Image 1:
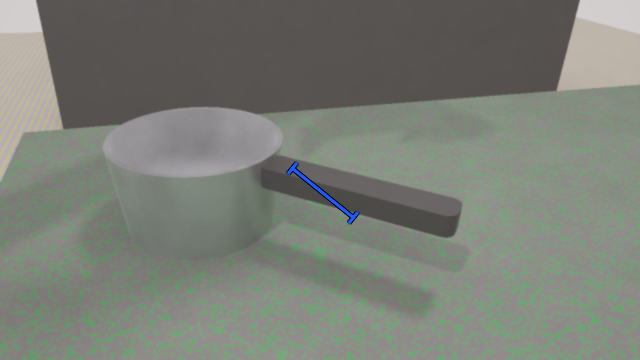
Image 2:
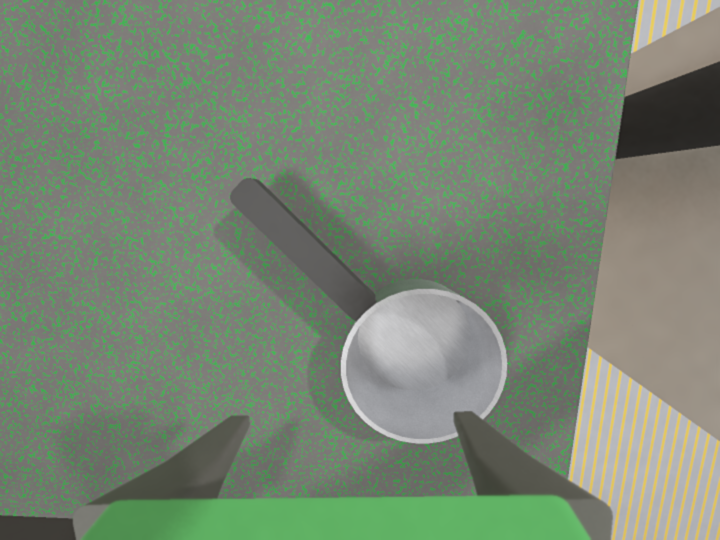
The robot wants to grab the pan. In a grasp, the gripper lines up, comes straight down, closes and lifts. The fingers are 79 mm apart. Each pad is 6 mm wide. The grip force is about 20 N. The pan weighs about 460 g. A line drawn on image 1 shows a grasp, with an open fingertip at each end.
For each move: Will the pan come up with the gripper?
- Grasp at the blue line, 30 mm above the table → No.
